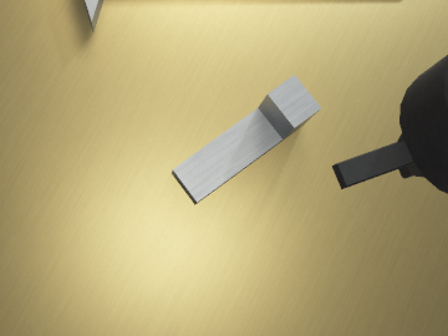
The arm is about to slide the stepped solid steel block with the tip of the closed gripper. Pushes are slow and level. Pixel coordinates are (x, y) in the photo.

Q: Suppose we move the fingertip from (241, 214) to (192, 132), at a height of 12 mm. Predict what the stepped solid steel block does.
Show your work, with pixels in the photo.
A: In the photo, it goes mostly up.
The center of mass is at (255, 134).
The push's line passes left of the center of mass.
Pushing up, left of the center of mass, turns it clockwise.
Answer: It slides, and turns clockwise by about 50° (seen from above).
